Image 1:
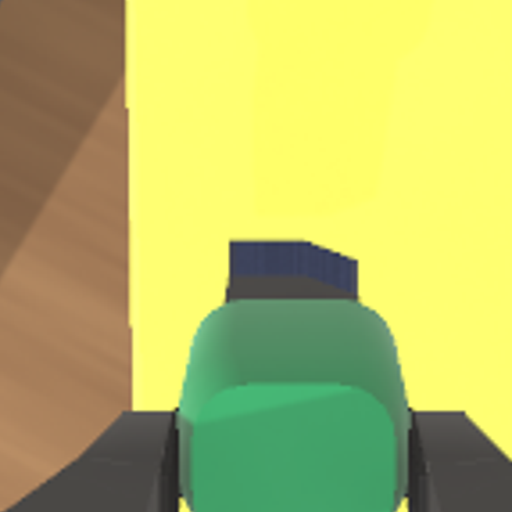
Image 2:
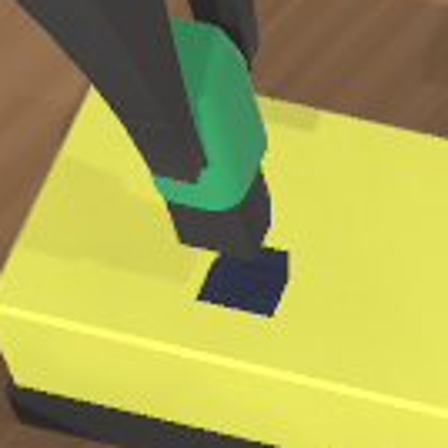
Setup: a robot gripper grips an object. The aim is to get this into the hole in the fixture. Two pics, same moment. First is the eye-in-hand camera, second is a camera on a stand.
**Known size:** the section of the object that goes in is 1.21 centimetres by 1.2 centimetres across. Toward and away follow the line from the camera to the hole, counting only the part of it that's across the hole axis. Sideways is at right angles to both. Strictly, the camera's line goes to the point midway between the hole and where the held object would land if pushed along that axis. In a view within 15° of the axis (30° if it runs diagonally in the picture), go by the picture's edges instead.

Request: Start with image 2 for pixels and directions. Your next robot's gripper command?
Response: It's lined up and straight, so slide it straight in.
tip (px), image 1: (293, 340)
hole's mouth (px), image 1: (293, 304)
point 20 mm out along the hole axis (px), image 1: (293, 350)
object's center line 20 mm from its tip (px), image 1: (293, 395)
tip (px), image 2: (231, 222)
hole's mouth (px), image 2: (247, 276)
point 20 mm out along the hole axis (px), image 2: (223, 203)
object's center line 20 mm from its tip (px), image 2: (206, 146)
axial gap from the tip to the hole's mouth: 15.0 mm
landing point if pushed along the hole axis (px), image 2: (249, 277)
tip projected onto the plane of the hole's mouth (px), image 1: (293, 306)
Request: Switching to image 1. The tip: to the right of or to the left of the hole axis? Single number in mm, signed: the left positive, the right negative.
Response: 0.0
